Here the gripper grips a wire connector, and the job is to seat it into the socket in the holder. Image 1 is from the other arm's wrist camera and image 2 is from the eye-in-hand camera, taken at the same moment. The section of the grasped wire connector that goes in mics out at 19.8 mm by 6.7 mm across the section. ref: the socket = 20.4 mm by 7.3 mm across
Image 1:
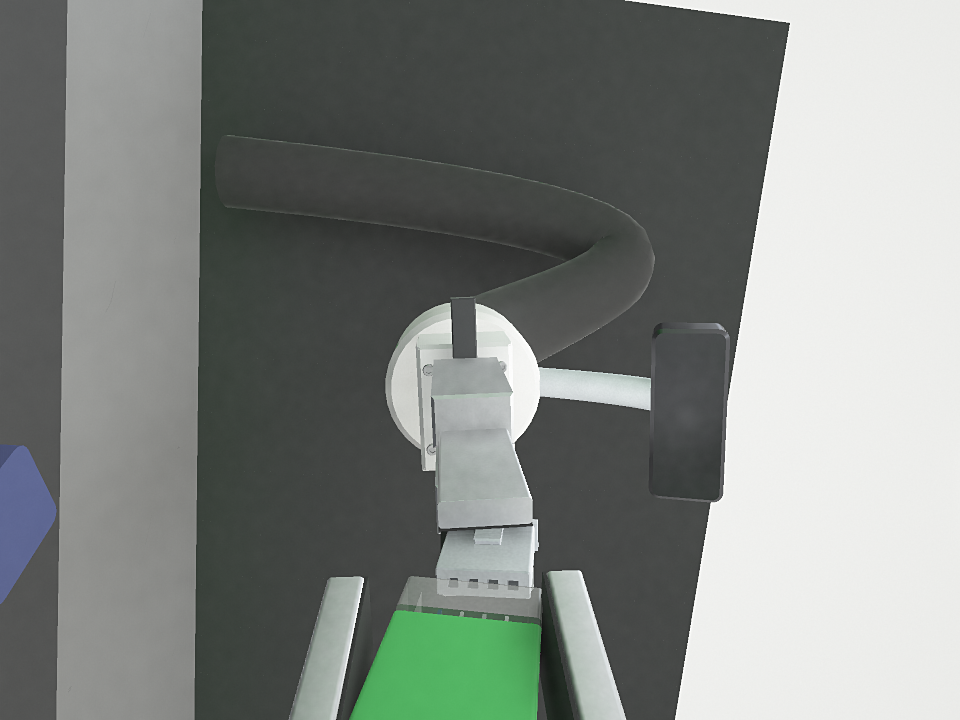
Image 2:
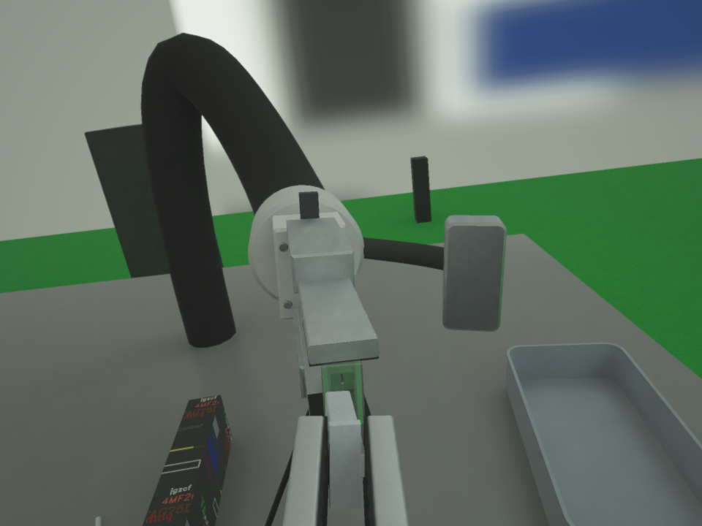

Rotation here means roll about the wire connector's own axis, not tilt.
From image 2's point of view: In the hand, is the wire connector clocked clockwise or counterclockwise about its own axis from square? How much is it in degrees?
0°
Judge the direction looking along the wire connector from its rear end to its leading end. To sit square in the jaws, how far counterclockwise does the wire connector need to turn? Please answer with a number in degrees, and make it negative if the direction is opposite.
0
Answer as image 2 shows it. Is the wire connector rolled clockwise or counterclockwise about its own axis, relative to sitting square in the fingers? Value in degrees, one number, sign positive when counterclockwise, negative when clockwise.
0
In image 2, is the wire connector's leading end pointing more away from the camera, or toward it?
Away
